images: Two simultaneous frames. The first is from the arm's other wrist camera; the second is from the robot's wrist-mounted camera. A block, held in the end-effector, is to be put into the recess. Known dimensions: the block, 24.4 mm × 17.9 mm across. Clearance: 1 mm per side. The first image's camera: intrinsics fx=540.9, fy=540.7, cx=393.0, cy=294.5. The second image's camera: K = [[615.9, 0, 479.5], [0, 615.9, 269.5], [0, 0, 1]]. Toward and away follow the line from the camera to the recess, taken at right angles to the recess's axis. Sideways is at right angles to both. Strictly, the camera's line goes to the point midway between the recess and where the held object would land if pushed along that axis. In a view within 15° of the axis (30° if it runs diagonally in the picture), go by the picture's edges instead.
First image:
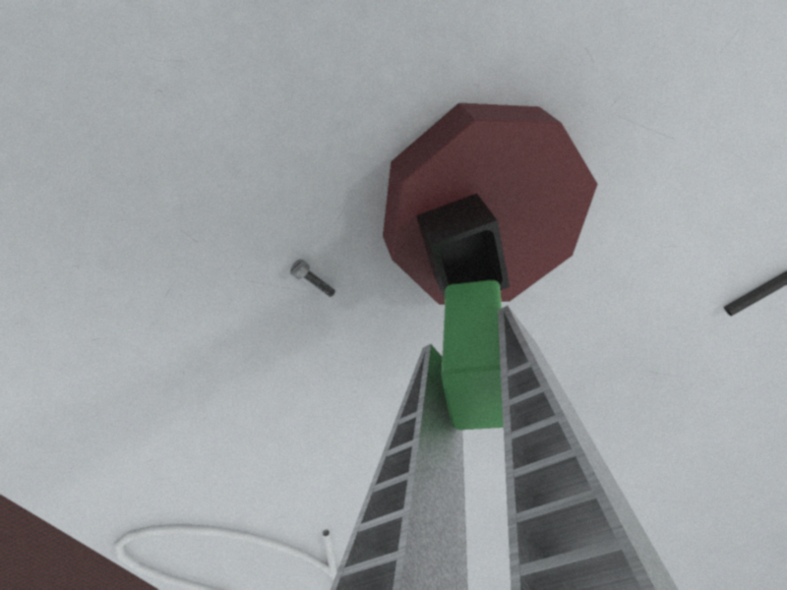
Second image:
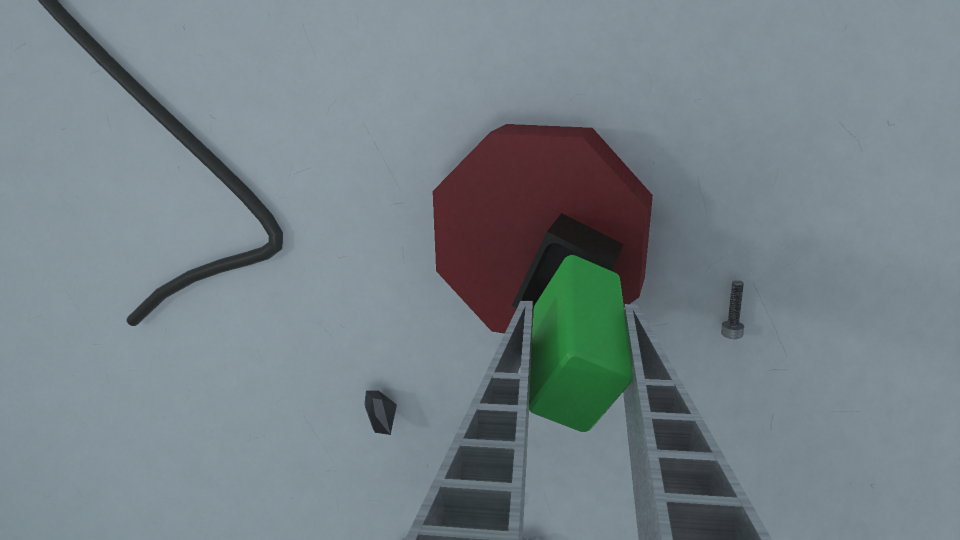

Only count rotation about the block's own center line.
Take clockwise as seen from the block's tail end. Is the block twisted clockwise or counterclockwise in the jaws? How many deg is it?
26° clockwise
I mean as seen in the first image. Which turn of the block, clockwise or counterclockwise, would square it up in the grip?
counterclockwise
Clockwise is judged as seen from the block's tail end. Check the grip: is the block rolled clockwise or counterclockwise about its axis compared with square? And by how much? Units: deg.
26° clockwise
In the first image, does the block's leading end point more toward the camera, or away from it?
away
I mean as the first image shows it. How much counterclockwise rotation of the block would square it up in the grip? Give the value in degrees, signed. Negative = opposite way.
26
